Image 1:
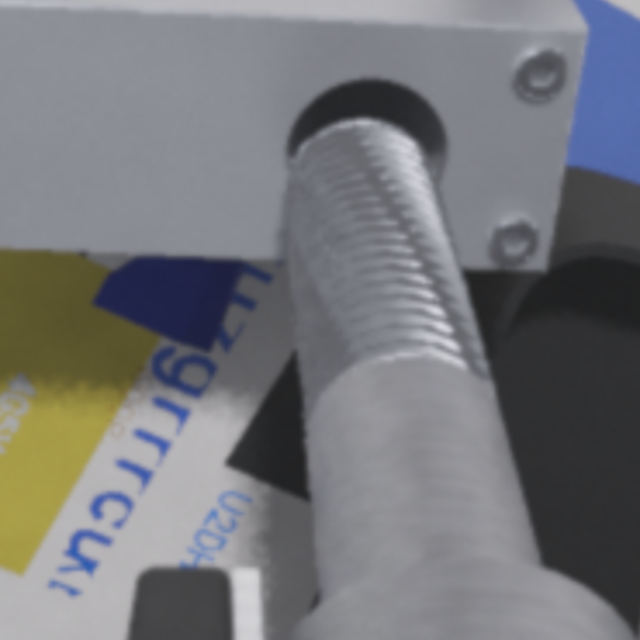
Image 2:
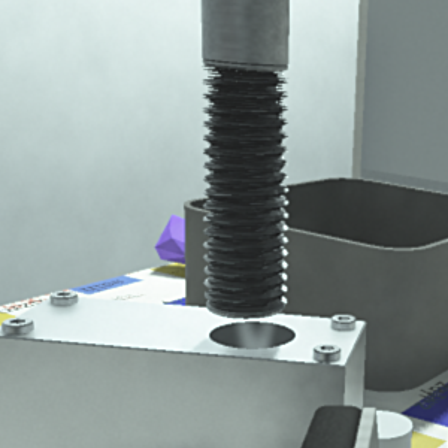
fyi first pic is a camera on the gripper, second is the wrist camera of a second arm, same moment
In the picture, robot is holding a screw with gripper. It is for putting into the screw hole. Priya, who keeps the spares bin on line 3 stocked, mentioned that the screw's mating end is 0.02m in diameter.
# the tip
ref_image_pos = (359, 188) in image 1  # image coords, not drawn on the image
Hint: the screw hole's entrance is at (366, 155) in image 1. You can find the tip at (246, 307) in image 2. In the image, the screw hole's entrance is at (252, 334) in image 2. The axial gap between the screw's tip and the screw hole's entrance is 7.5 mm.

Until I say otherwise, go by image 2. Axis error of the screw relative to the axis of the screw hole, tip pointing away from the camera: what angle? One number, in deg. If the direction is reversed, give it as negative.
0
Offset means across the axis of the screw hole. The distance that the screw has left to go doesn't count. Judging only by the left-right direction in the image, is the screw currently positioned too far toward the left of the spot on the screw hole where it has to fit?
Yes
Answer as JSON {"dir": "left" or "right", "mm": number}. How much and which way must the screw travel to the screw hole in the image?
{"dir": "right", "mm": 1.7}
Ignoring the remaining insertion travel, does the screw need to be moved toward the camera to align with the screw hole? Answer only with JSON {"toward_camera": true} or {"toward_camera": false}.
{"toward_camera": false}
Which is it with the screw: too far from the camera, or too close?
Too close to the camera, 1.0 mm.
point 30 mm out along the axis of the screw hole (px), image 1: (388, 258)
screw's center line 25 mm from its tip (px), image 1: (375, 278)
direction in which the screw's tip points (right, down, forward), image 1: [0.01, -0.51, 0.86]
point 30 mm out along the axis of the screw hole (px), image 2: (253, 219)
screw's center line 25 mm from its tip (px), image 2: (246, 209)
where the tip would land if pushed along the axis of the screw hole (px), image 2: (245, 335)
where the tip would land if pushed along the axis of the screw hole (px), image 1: (354, 164)
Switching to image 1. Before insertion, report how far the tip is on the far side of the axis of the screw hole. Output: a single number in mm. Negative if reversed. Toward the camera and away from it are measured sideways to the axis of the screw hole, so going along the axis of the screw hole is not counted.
+0.9
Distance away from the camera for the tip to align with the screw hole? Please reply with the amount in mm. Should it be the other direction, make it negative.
-0.9
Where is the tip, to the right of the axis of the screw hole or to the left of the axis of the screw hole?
left
